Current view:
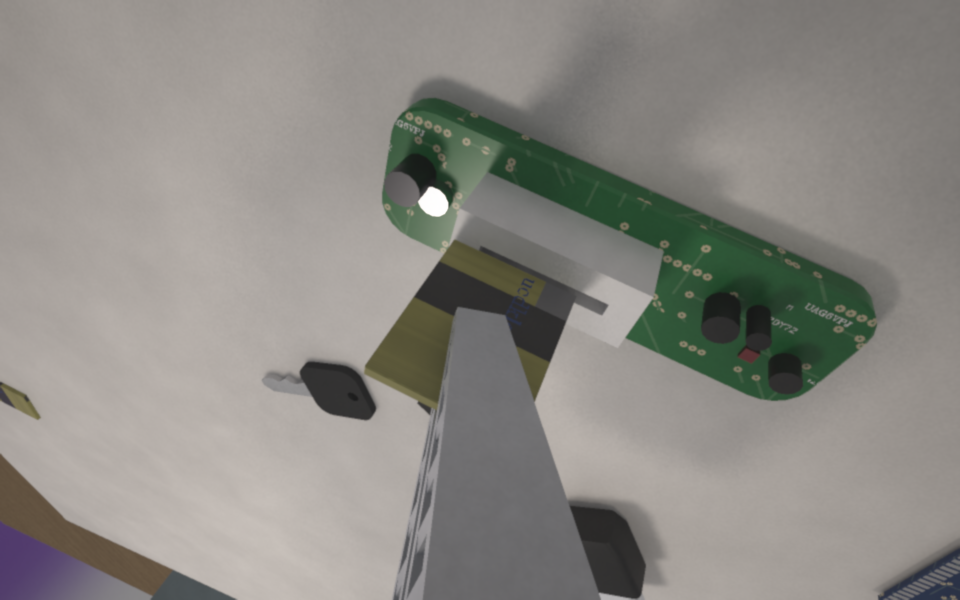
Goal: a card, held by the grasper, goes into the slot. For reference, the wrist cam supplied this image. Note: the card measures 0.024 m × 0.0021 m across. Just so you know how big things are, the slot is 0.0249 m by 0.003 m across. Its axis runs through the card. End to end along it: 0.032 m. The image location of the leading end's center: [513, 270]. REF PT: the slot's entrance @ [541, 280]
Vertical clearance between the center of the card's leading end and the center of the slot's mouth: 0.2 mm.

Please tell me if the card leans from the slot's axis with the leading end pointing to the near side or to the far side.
near side
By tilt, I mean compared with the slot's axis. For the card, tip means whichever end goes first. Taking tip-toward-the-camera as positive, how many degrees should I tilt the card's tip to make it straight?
-2 degrees
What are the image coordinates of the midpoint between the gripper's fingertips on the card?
[474, 330]
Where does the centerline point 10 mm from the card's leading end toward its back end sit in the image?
[494, 306]
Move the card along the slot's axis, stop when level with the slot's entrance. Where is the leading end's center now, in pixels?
[514, 269]
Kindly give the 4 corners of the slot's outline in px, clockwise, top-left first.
[480, 245], [609, 304], [602, 315], [476, 257]
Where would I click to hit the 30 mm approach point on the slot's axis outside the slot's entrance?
[482, 407]
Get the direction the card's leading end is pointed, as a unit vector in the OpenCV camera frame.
[0.37, -0.64, 0.68]
